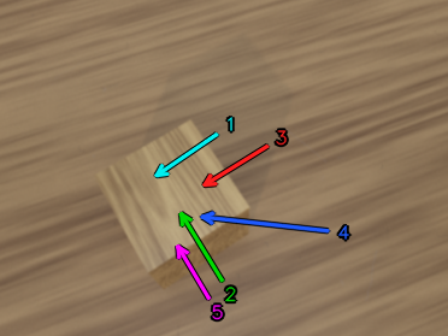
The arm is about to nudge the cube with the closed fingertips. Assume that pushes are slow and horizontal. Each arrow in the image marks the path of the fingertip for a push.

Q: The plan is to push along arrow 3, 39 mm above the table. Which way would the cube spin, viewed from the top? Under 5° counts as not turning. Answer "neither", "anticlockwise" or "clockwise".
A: neither
